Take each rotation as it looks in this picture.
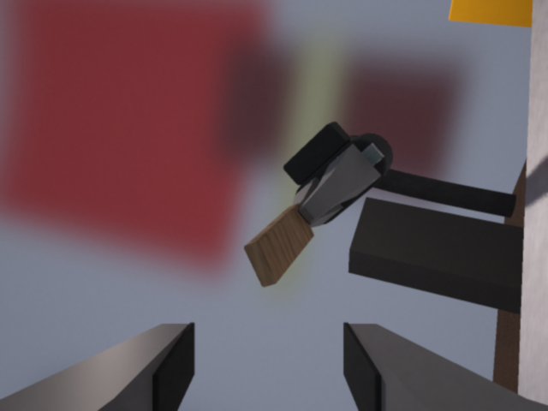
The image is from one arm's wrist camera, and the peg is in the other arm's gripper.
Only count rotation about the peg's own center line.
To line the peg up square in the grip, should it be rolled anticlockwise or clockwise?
Anticlockwise
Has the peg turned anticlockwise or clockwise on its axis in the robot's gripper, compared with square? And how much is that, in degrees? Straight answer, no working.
18° clockwise
